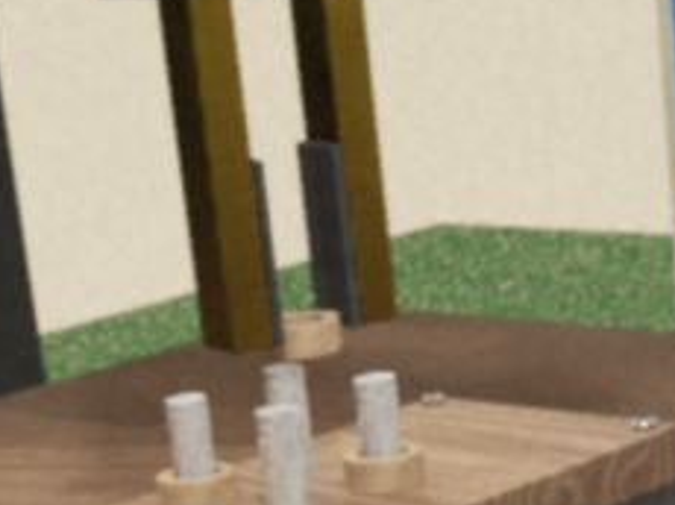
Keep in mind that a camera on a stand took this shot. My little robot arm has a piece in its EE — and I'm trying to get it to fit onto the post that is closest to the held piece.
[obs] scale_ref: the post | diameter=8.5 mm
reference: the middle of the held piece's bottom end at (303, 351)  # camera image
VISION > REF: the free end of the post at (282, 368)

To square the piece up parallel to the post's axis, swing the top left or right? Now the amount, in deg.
0°

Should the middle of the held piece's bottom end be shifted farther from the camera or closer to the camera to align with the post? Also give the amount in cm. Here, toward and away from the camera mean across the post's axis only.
Hard to tell from this view: somewhere between 0.90 cm closer and 0.40 cm farther. I'd look again from closer, or from another side.

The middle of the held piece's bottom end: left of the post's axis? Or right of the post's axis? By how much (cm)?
0.48 cm right

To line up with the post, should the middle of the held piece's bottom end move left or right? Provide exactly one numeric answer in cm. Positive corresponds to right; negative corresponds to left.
-0.48

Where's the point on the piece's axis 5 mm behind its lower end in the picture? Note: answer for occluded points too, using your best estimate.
(300, 328)

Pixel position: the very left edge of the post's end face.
(263, 370)

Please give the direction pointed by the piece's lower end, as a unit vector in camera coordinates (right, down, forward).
[0.12, 0.94, 0.31]

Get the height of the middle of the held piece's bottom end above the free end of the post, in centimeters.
0.30

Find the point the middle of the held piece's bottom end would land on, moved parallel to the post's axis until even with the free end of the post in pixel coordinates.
(305, 365)
